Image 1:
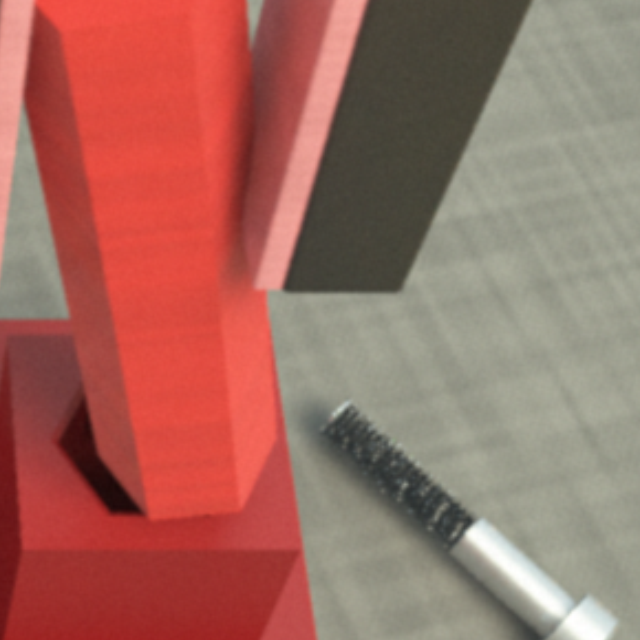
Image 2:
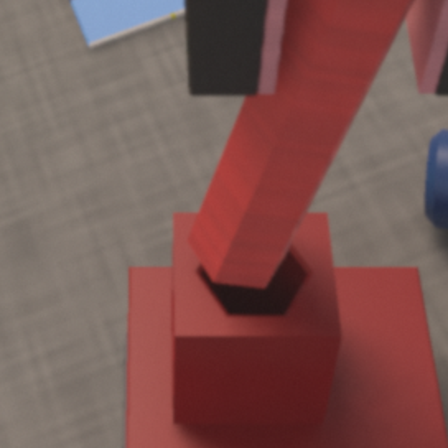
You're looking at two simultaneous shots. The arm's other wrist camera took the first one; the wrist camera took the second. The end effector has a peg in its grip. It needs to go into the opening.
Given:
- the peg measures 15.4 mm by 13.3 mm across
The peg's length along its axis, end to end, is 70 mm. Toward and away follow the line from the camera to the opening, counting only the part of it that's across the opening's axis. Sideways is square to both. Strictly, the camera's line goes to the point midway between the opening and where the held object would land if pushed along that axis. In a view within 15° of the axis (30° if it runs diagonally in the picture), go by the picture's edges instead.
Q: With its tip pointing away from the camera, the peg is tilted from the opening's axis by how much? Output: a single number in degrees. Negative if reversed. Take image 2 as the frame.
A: -3
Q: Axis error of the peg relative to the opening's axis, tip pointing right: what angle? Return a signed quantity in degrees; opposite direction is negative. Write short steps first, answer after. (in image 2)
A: Tip at (236, 247)
30 mm back along its center line: (295, 118)
If it were straight, that would be at (248, 118)
The difference has a component of 47.5 px right
At about 7.58 px/mm, that's 47.5 / 7.58 = 6.3 mm
Its back end leans asin(6.3 / 30) = 12° that way, so its tip points left
Final answer: -12
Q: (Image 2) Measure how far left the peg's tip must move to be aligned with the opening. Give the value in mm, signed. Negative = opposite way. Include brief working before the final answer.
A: Tip at (236, 247), opening at (254, 271)
Gap along the axis ≈ 3.0 mm
Pushed straight in, it lands at (236, 258)
Its miss has a component of 19.4 px left
Scale that way ≈ 6.65 px/mm
Offset = 19.4 / 6.65 = 2.9 mm
Final answer: -2.9
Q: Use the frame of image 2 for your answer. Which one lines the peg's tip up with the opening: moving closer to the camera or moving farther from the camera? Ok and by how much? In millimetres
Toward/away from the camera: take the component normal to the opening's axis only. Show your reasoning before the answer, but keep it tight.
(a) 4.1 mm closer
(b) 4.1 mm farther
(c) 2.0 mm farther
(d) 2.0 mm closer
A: Image 2: tip at (236, 247), opening at (254, 271)
Image 1: tip at (186, 446), opening at (149, 438)
Let g be the gap along the axis, d the offset away from image 2's camera, and s the offset to the right in image 2
s ≈ -2.9 mm
In image 2 it looks 3.3 mm out along the axis: 0.55 g + 0.84 d + 0.01 s = 3.3
In image 1 it looks 0.3 mm out along the axis: 0.5 g - 0.85 d - 0.18 s = 0.3
Solving: g = 3.0 mm, d = 2.0 mm
Final answer: d
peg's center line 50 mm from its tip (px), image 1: (141, 122)
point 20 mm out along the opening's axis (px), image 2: (262, 191)
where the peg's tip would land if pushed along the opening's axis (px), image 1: (181, 462)
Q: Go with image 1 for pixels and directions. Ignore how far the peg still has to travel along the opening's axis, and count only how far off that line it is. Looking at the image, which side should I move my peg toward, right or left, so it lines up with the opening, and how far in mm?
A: Left, 3.3 mm
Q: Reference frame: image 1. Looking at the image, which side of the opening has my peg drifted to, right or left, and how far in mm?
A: Right, 3.3 mm
